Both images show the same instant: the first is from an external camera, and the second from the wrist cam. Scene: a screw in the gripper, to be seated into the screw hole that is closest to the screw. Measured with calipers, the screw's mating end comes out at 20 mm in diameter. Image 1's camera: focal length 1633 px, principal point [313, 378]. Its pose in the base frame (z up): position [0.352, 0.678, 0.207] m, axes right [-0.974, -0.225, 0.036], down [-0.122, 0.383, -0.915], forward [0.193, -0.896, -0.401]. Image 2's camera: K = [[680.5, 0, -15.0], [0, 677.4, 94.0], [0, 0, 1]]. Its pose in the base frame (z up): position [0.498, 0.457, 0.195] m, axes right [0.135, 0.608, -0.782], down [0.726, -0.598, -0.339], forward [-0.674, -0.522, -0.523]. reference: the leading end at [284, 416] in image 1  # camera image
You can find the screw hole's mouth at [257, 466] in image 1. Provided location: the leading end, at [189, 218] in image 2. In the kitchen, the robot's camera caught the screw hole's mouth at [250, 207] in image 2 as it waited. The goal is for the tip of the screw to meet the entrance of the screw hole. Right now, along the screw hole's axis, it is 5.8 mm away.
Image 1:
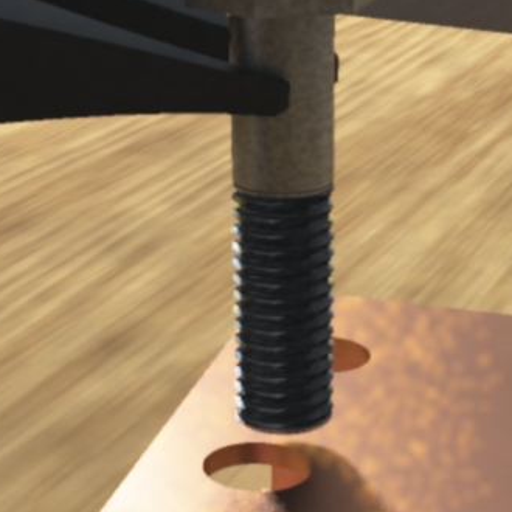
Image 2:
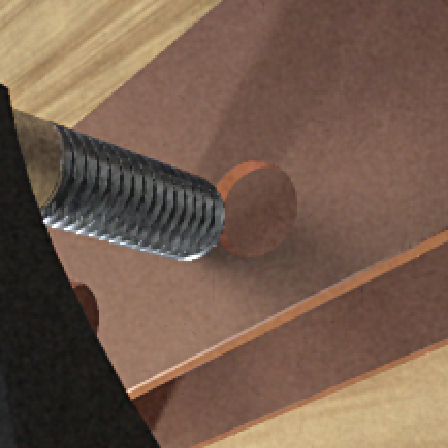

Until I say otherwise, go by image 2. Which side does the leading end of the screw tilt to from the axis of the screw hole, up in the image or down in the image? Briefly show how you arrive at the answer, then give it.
Leading end at [189, 218]
30 mm back along its center line: [97, 189]
If it were straight, that would be at [98, 182]
The difference has a component of 6.4 px down in the image
At about 4.88 px/mm, that's 6.4 / 4.88 = 1.3 mm
Its rear end leans asin(1.3 / 30) = 2° that way, so its leading end points up in the image
=> up
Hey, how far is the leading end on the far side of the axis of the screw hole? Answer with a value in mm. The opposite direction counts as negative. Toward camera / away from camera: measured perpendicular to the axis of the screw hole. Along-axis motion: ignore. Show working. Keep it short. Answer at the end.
Image 2: leading end at [189, 218], screw hole at [250, 207]
Image 1: leading end at [284, 416], screw hole at [257, 466]
Let g be the gap along the axis, d the offset away from image 2's camera, and s the offset downward in image 2
s ≈ 7.4 mm
In image 2 it looks 10.8 mm out along the axis: 0.58 g + 0.81 d - 0.03 s = 10.8
In image 1 it looks 10.0 mm out along the axis: 0.89 g + 0.19 d + 0.41 s = 10.0
Solving: g = 5.8 mm, d = 9.4 mm
=> 9.4
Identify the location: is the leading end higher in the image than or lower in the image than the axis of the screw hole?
lower
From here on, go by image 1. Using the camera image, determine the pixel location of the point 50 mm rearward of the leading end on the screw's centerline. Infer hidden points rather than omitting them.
[283, 174]
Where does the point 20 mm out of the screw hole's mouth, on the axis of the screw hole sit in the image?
[259, 372]
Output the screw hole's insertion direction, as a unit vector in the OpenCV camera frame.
[-0.04, 0.92, 0.40]
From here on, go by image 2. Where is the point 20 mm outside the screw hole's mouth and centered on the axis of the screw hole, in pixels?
[194, 183]
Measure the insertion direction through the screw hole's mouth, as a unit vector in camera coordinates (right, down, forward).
[0.78, 0.34, 0.52]
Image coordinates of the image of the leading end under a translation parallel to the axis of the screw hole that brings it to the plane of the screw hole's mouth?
[205, 224]
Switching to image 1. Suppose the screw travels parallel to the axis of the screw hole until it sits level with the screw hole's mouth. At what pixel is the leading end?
[283, 442]
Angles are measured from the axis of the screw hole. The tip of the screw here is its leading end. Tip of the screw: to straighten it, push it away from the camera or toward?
Away
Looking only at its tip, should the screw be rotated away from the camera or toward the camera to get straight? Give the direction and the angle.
Away from the camera, 2°
